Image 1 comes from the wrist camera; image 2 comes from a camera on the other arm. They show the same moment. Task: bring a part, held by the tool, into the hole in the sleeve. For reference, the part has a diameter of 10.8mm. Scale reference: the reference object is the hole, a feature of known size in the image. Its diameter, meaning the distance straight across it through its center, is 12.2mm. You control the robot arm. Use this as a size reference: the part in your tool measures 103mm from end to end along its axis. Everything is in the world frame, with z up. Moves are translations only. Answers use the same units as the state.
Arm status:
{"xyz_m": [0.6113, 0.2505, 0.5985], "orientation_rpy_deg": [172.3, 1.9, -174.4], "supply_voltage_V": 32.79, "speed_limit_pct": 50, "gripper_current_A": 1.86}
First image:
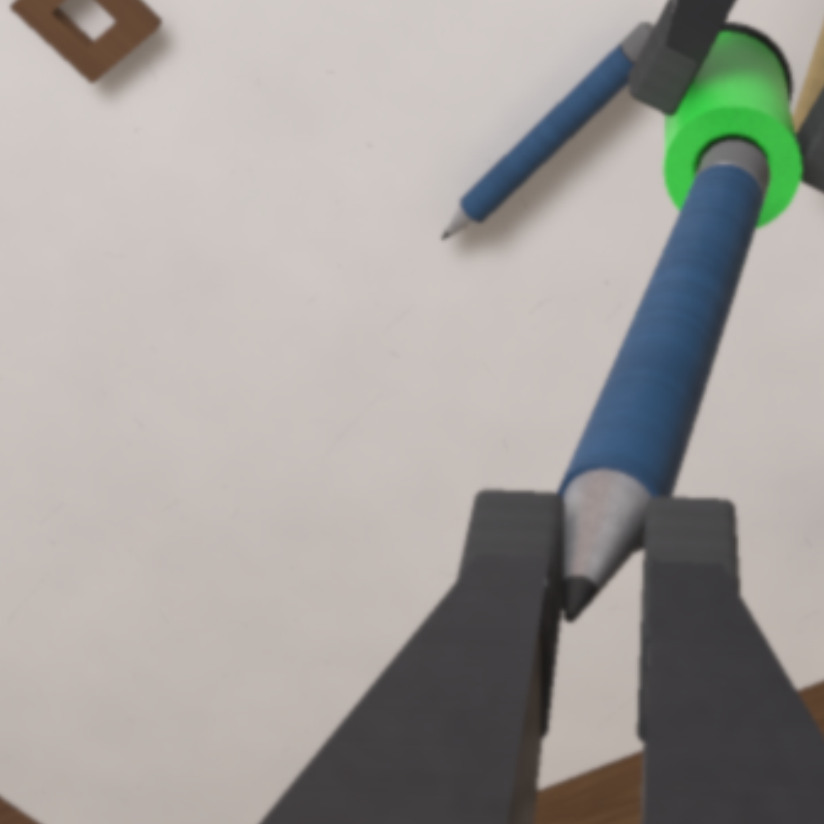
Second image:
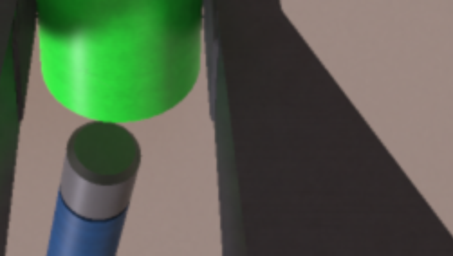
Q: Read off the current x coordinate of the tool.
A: 0.6113
